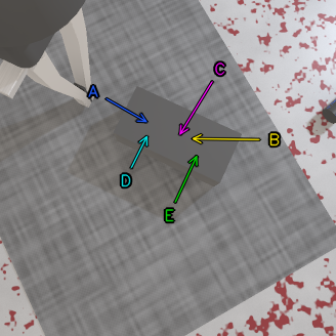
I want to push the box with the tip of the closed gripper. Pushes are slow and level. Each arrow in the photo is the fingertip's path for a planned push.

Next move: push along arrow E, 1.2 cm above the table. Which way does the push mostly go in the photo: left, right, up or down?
up

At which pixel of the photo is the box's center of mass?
[176, 137]

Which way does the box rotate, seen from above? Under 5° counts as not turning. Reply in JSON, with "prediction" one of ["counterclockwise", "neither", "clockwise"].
{"prediction": "counterclockwise"}
